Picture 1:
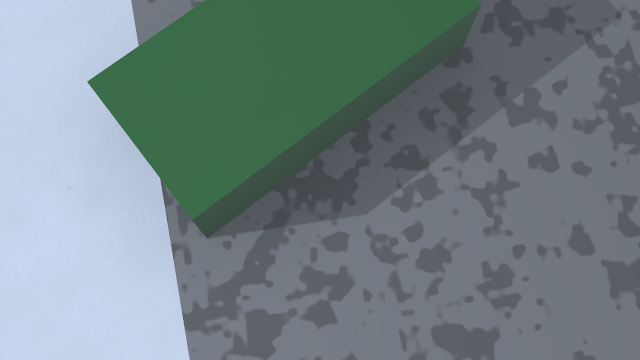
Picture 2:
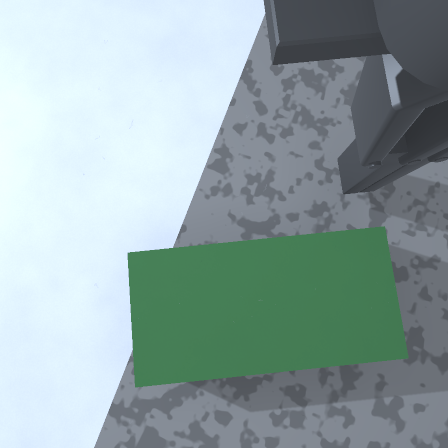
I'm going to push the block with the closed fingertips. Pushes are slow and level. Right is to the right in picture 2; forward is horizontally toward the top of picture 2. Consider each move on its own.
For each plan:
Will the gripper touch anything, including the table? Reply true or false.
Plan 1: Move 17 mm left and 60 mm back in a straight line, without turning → true
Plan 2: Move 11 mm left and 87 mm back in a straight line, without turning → true
